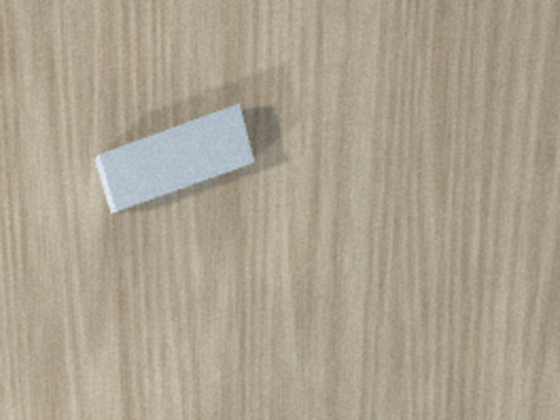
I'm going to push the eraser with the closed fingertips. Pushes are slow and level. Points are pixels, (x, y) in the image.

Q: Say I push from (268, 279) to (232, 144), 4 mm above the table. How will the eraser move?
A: It slides, and turns counterclockwise by about 25° (seen from above).
